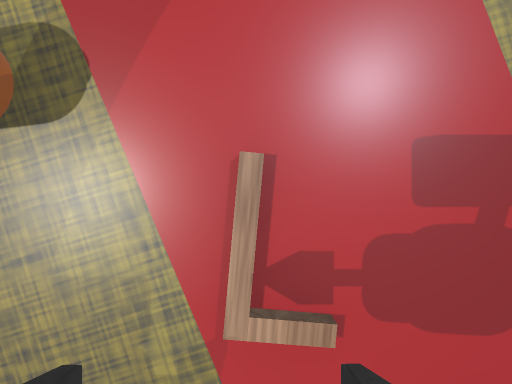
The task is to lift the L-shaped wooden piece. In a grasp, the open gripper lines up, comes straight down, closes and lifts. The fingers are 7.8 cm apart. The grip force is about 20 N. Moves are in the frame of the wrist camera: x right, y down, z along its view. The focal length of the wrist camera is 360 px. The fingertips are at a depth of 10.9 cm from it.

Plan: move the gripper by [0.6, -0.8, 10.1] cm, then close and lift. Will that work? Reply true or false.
false

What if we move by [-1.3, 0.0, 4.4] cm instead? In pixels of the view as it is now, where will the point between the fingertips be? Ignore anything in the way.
[194, 326]

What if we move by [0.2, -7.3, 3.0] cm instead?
[226, 150]

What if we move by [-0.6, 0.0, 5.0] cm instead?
[213, 321]
